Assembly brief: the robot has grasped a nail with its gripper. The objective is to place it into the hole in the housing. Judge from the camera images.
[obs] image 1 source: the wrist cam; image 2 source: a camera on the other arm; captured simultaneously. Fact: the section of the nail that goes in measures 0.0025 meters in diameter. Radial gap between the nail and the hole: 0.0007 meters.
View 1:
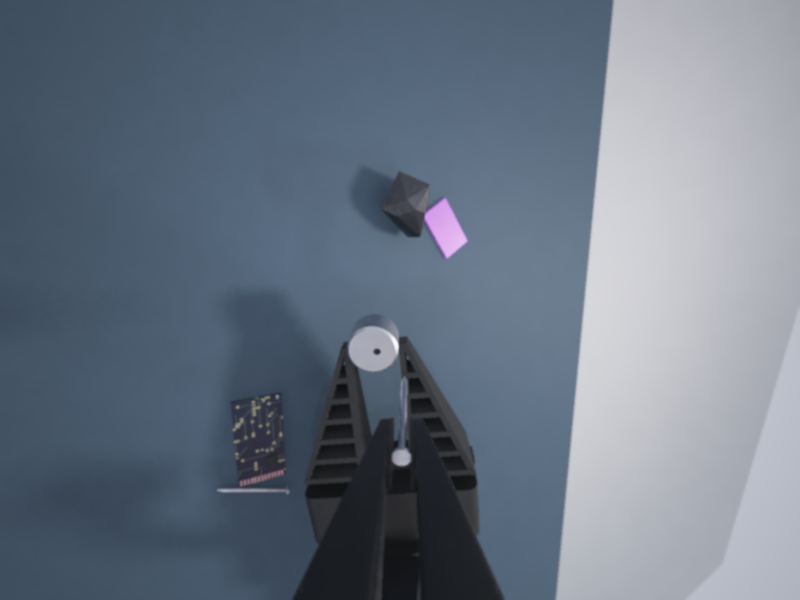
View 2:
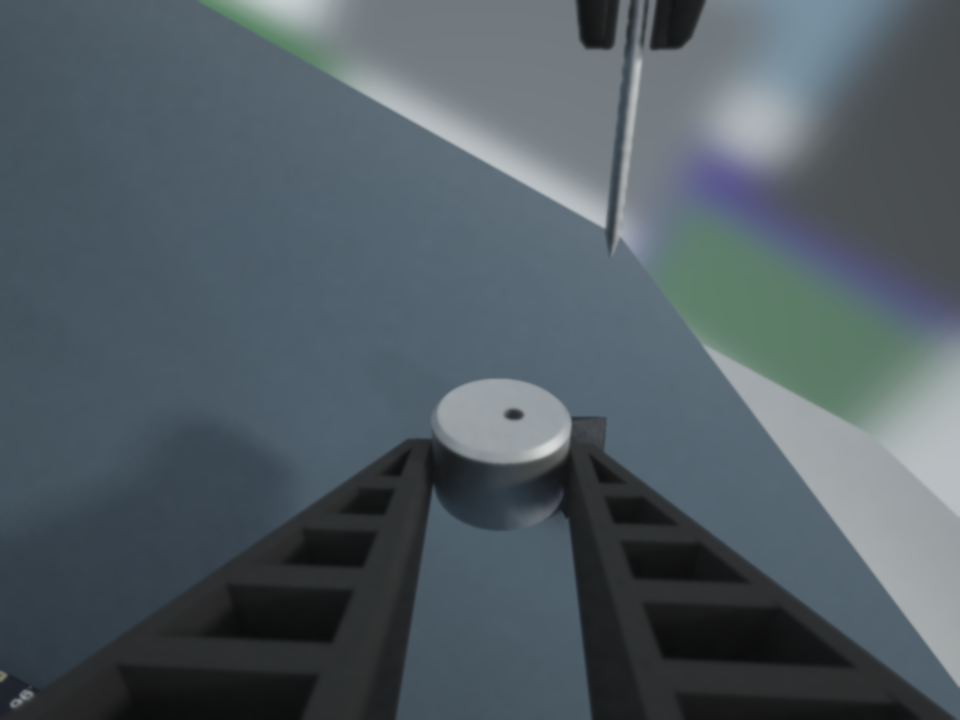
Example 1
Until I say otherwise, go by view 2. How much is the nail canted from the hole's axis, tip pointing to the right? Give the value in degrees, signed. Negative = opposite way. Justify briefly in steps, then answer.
Tip at (610, 256)
30 mm back along its center line: (635, 29)
If it were straight, that would be at (642, 28)
The difference has a component of 5.3 px to the left
At about 8.01 px/mm, that's 5.3 / 8.01 = 0.7 mm
Its tail end leans asin(0.7 / 30) = 1° that way, so its tip points to the right
Answer: 1
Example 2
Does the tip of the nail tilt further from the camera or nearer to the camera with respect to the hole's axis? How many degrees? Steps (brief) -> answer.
If it were straight, the nail would be seen about 73° from end-on
It's seen about 76° from end-on
Its tail end leans 76 - 73 = 3° further from the camera, so its tip points nearer to the camera
Answer: 3° nearer
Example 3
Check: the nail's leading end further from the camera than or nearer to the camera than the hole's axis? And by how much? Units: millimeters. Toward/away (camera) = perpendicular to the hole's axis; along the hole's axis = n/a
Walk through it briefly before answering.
View 2: tip at (610, 256), hole at (513, 414)
View 1: tip at (404, 376), hole at (377, 351)
Let g be the gap along the axis, d the offset away from view 2's camera, and s the offset to the right in view 2
s ≈ 13.4 mm
In view 2 it looks 25.3 mm out along the axis: 0.82 g + 0.57 d - 0.05 s = 25.3
In view 1 it looks 8.1 mm out along the axis: 0.49 g - 0.86 d - 0.13 s = 8.1
Solving: g = 28.4 mm, d = 4.7 mm
Answer: 4.7 mm further
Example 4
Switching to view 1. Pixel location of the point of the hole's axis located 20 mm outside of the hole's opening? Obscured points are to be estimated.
(373, 374)
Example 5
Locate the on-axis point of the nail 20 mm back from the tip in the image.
(403, 407)
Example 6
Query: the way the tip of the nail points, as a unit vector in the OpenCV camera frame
[0.03, -0.30, 0.95]
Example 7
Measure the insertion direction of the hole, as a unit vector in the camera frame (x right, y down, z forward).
[0.01, -0.34, 0.94]
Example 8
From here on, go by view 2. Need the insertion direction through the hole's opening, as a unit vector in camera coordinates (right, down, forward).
[-0.01, 0.87, 0.49]
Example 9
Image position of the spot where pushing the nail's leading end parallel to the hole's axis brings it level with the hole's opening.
(589, 407)
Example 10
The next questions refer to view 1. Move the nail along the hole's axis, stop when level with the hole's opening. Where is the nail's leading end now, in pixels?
(404, 343)
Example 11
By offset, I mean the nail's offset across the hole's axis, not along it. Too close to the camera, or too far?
Too close.
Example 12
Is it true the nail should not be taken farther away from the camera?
No
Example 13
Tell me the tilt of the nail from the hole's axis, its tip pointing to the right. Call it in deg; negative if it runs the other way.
1
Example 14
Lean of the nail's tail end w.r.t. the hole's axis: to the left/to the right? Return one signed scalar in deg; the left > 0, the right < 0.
1
